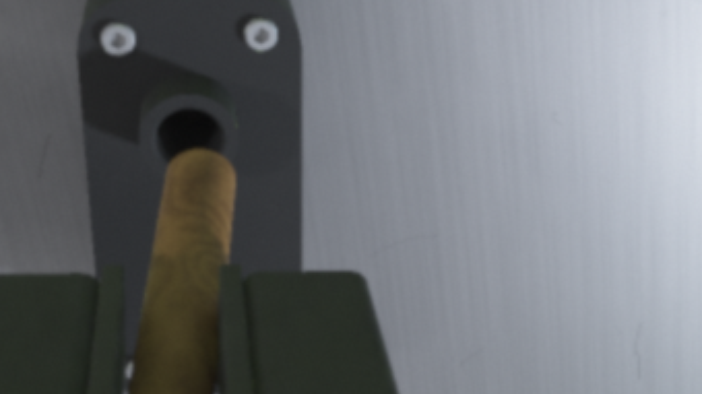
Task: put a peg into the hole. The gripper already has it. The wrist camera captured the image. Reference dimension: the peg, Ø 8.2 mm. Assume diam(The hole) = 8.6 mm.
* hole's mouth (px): [189, 140]
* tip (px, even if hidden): [201, 174]
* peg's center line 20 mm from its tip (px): [186, 284]
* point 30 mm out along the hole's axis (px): [191, 256]
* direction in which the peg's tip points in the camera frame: [-0.01, -0.55, 0.84]
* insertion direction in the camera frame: [-0.11, -0.40, 0.91]
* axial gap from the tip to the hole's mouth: 11.9 mm
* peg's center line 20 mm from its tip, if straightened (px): [205, 257]
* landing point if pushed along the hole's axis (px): [199, 134]

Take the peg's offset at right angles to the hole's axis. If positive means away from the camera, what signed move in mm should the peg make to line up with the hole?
+0.8 mm

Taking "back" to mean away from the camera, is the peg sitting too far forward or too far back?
too far forward

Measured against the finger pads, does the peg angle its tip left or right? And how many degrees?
5° right

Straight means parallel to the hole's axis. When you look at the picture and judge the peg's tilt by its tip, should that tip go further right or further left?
The tip should go further left.

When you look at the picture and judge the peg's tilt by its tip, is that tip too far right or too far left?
The tip is too far right.

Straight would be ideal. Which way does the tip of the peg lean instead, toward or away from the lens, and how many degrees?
Toward the lens, 9°
